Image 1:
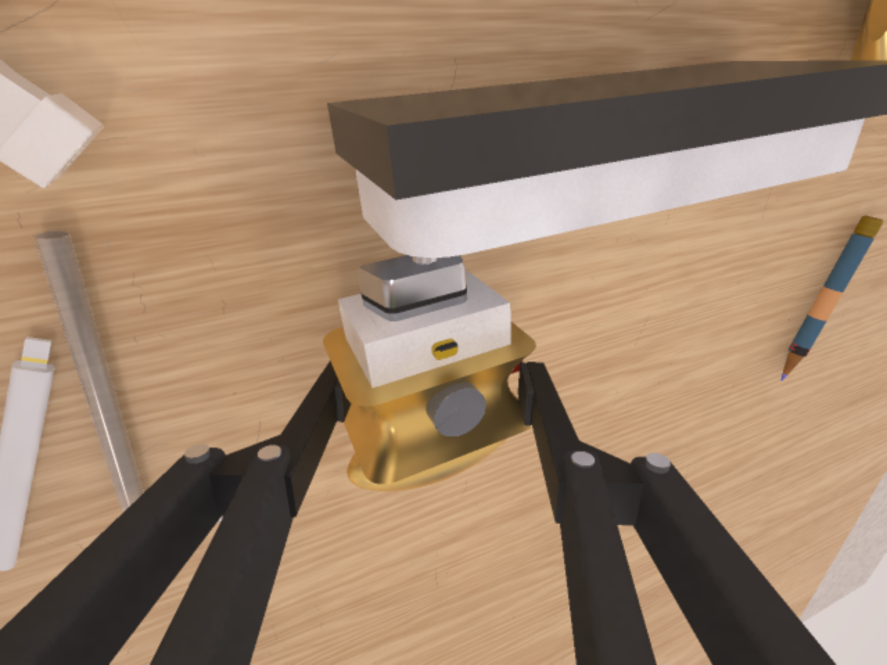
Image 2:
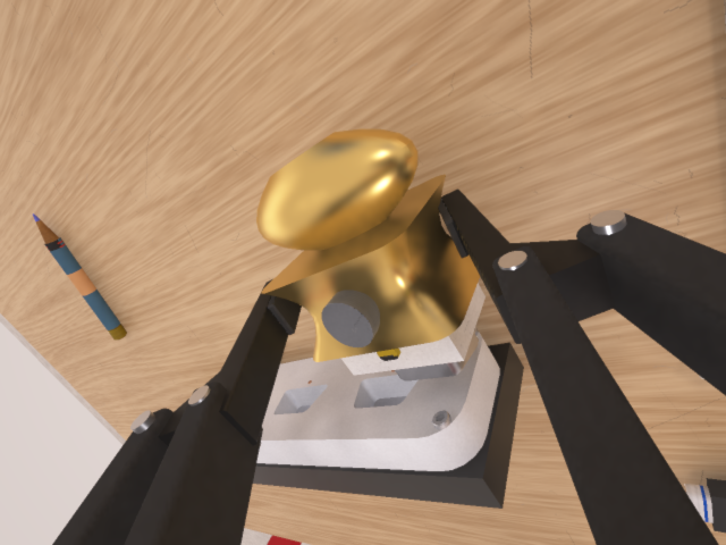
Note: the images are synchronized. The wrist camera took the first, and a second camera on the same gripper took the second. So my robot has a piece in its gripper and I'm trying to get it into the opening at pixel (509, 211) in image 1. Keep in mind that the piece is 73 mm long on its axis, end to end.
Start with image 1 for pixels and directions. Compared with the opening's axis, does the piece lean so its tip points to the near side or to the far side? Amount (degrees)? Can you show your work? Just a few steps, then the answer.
Tip at [416, 263]
50 mm back along its center line: [433, 416]
If it were straight, that would be at [432, 415]
The difference has a component of 1.2 px to the near side
At about 2.21 px/mm, that's 1.2 / 2.21 = 0.5 mm
Its back end leans asin(0.5 / 50) = 1° that way, so its tip points to the far side
Final answer: 1° to the far side
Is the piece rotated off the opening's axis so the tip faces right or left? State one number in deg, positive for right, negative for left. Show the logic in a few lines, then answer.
Tip at [416, 263]
50 mm back along its center line: [433, 416]
If it were straight, that would be at [432, 415]
The difference has a component of 1.8 px right
At about 3.28 px/mm, that's 1.8 / 3.28 = 0.5 mm
Its back end leans asin(0.5 / 50) = 1° that way, so its tip points left
Final answer: -1
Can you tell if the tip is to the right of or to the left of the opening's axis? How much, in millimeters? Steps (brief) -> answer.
Tip at [416, 263], opening at [509, 211]
Gap along the axis ≈ 8.7 mm
Pushed straight in, it lands at [413, 230]
Its miss has a component of 96.8 px left
Scale that way ≈ 3.99 px/mm
Offset = 96.8 / 3.99 = 24.3 mm
Final answer: 24.3 mm left
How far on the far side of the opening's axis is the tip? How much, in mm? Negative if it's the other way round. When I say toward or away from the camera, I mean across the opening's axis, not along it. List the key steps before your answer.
Image 1: tip at [416, 263], opening at [509, 211]
Image 2: tip at [435, 362], opening at [383, 390]
Let g be the gap along the axis, d the offset away from image 1's camera, and s the offset to the right in image 1
s ≈ -24.2 mm
In image 1 it looks 12.0 mm out along the axis: 0.95 g - 0.3 d - 0.03 s = 12.0
In image 2 it looks -2.8 mm out along the axis: 0.85 g + 0.48 d + 0.21 s = -2.8
Solving: g = 8.6 mm, d = -10.4 mm
Final answer: -10.4
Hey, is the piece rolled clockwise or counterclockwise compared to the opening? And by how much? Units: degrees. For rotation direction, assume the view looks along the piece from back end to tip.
1° clockwise
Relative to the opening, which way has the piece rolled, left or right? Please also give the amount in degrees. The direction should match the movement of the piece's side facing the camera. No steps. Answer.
1° right
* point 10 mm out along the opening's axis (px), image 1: [509, 248]
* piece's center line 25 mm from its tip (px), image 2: [394, 300]
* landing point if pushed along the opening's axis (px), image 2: [448, 382]
